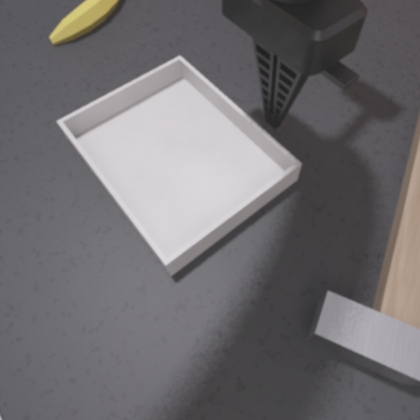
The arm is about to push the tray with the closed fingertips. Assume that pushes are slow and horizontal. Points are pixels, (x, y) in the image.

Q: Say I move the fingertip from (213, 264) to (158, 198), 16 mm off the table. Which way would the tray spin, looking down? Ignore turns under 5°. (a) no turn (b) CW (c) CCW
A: b
